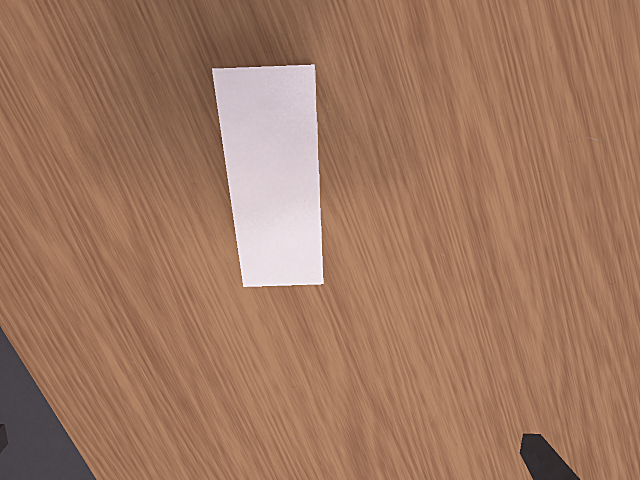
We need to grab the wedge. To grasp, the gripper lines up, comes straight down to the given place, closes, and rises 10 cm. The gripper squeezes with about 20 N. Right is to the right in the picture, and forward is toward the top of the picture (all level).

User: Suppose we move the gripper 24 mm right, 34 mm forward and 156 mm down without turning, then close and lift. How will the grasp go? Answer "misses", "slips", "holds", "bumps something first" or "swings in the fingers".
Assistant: bumps something first
